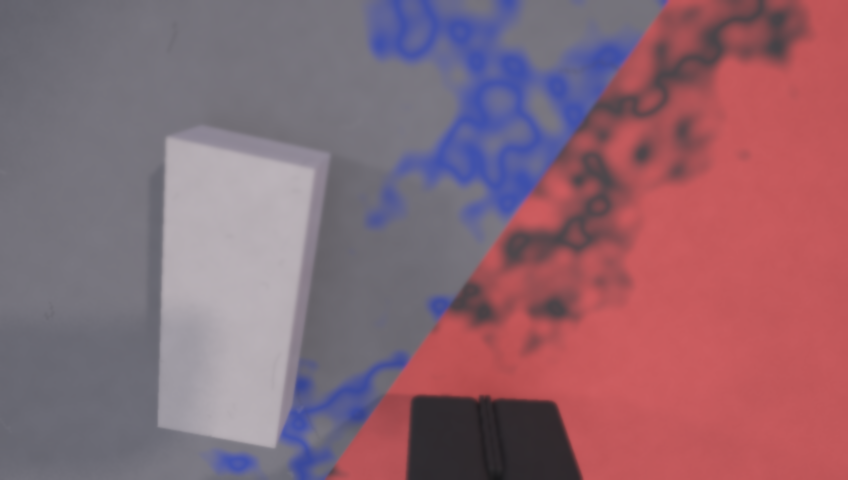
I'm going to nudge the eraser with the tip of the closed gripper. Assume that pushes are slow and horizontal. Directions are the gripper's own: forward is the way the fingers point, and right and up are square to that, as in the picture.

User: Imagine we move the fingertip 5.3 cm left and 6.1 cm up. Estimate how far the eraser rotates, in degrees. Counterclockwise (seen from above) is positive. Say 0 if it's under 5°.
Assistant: 39
